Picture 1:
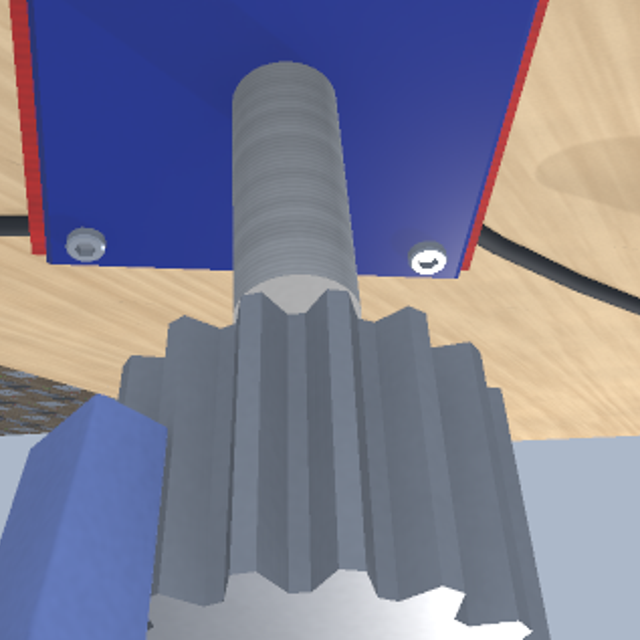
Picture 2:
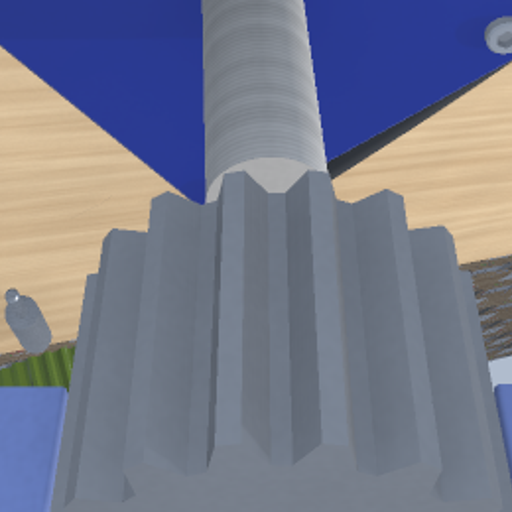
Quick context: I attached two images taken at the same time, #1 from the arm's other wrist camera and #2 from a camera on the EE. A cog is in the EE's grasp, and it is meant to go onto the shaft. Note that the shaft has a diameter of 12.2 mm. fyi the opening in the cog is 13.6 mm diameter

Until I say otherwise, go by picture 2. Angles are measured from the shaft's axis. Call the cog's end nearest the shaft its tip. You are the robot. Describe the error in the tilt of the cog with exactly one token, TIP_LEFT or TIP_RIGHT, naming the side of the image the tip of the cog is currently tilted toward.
TIP_RIGHT
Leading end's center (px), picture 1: (305, 425)
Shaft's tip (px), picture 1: (297, 318)
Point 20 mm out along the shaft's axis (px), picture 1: (309, 509)
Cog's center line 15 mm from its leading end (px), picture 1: (308, 589)
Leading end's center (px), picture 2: (277, 302)
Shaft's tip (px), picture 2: (268, 201)
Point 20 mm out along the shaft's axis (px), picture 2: (282, 382)
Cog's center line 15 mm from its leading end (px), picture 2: (280, 462)
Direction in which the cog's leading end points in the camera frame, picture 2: [0.01, -0.63, 0.77]
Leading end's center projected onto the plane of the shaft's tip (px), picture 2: (269, 200)
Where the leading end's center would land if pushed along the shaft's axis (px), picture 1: (298, 318)
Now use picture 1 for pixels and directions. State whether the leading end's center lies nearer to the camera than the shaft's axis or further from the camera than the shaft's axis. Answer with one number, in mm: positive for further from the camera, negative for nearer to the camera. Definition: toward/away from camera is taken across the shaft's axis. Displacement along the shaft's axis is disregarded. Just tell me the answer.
0.1
